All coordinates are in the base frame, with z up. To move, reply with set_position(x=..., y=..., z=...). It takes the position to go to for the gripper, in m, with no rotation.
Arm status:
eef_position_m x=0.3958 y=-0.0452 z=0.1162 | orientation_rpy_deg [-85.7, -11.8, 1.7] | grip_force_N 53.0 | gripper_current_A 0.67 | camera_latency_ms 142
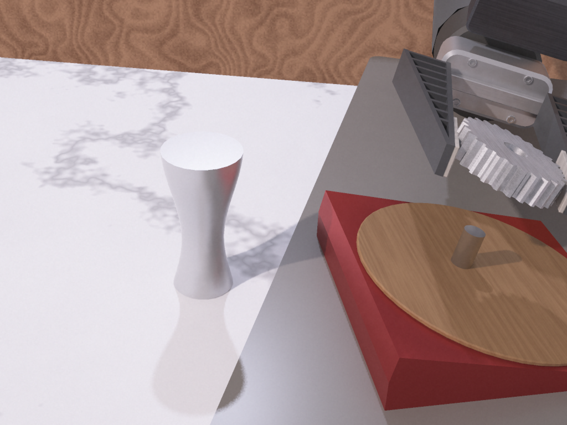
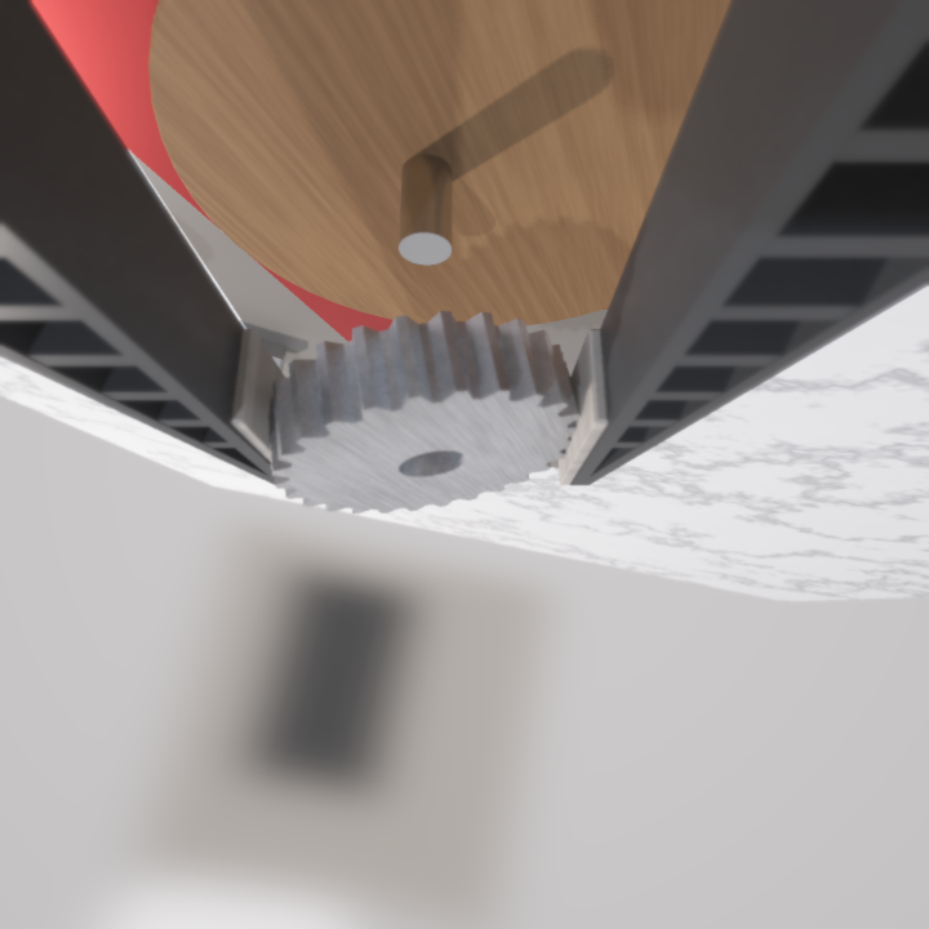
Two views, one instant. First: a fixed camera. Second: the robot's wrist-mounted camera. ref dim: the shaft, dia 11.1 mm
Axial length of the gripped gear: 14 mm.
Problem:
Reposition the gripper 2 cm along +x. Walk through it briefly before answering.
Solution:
Now at x=0.3958 y=-0.0452 z=0.1162
Move by x=0.0200 y=0.0000 z=0.0000
x: 0.3958 + 0.0200 = 0.4158
y: -0.0452 + 0.0000 = -0.0452
z: 0.1162 + 0.0000 = 0.1162
Final answer: set_position(x=0.4158, y=-0.0452, z=0.1162)
